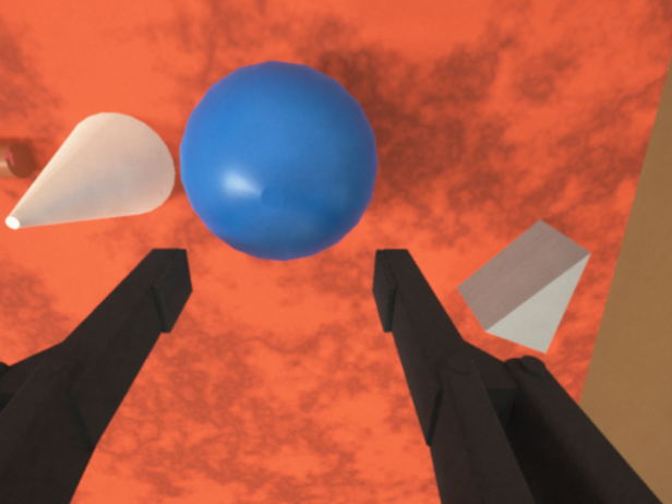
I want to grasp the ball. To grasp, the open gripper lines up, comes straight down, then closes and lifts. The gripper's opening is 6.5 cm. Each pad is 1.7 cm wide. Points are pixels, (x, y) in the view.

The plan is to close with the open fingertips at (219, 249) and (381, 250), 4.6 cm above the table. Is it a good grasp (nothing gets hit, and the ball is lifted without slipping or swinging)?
No.
